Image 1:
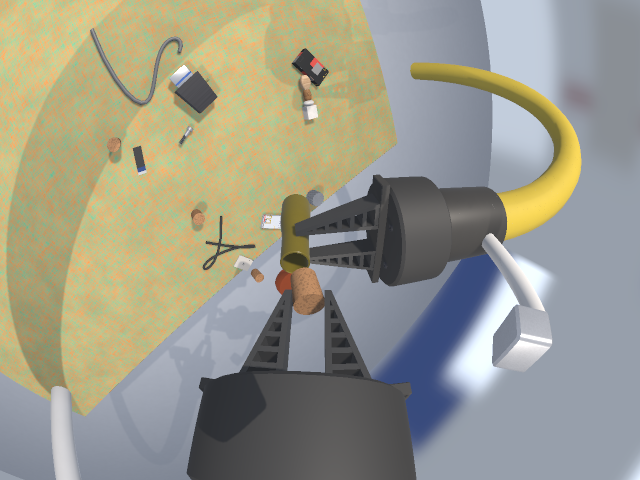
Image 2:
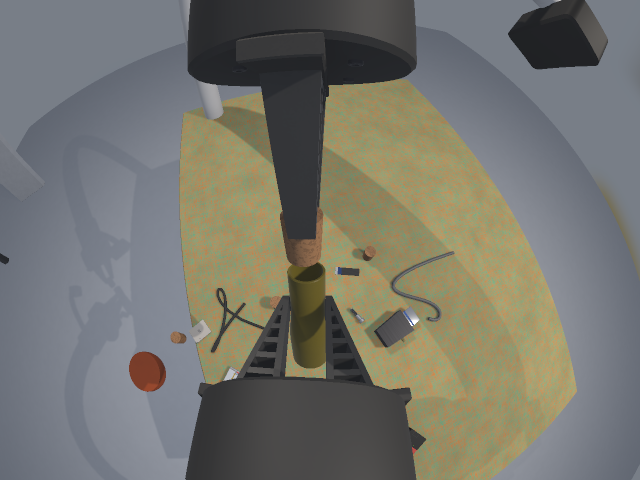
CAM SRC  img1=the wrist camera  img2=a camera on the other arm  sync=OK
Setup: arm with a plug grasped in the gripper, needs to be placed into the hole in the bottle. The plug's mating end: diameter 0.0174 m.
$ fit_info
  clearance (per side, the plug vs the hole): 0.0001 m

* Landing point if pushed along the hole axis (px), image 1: [302, 263]
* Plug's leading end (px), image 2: [303, 255]
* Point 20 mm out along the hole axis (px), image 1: [294, 285]
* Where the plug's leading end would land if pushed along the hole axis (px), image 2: [304, 276]
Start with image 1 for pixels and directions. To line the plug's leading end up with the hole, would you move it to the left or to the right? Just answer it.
Left
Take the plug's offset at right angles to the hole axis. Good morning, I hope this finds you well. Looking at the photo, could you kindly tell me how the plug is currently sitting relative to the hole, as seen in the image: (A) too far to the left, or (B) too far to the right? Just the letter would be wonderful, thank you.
B
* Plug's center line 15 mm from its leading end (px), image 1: [307, 294]
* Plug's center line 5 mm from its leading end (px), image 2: [303, 247]
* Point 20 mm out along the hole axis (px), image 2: [304, 237]
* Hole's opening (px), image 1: [295, 263]
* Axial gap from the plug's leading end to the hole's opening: 13.4 mm
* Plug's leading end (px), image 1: [303, 277]
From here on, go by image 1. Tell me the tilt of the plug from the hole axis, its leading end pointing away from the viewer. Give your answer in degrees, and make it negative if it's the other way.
1
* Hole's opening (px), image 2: [306, 270]
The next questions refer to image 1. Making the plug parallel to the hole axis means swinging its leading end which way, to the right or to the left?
Right
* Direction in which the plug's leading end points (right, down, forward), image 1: [-0.20, -0.57, 0.79]
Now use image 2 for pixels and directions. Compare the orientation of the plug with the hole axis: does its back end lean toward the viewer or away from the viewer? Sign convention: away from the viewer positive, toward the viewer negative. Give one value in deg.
-7
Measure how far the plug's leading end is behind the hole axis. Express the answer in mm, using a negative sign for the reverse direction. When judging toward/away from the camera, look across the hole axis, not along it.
-5.1
